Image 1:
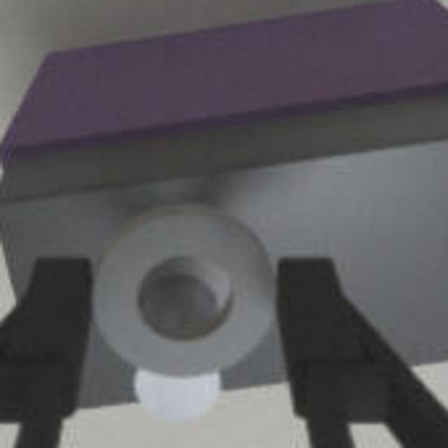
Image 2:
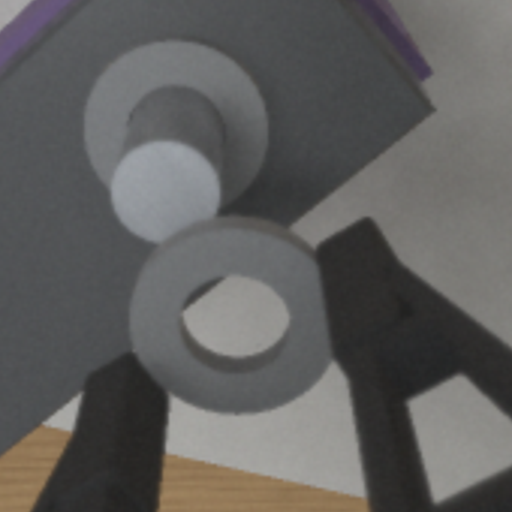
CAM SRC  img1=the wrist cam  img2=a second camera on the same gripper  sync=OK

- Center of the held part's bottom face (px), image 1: (183, 285)
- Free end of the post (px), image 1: (177, 385)
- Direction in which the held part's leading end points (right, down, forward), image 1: [-0.05, -0.41, 0.91]
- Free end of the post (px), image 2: (165, 193)
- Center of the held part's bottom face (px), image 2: (236, 309)
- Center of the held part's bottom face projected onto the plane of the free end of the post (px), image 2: (236, 306)
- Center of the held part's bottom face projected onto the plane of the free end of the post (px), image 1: (183, 283)
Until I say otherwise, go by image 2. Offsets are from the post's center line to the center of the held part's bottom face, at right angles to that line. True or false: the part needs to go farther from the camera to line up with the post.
False
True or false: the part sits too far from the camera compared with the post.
True
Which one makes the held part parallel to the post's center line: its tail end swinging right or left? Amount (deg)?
Right, 2.3°
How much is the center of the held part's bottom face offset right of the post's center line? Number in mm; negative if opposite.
10.3
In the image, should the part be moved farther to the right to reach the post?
No
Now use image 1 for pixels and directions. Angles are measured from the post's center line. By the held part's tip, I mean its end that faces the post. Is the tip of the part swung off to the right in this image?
No.
